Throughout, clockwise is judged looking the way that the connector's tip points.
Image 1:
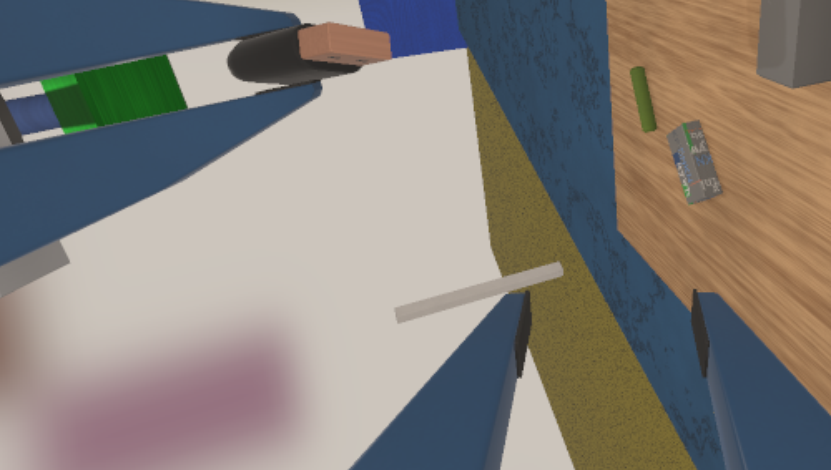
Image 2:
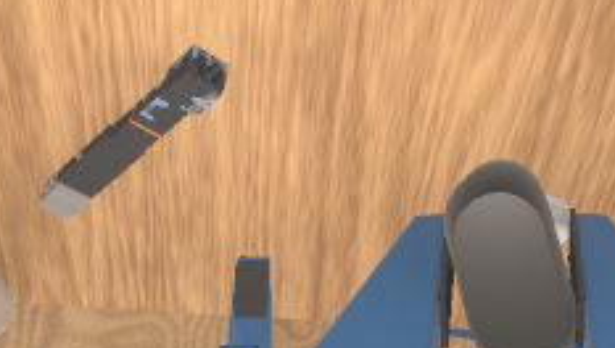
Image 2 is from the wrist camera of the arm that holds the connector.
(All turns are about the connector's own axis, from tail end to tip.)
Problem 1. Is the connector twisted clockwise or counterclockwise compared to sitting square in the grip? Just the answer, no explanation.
counterclockwise
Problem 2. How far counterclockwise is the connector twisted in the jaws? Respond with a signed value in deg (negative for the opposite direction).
15
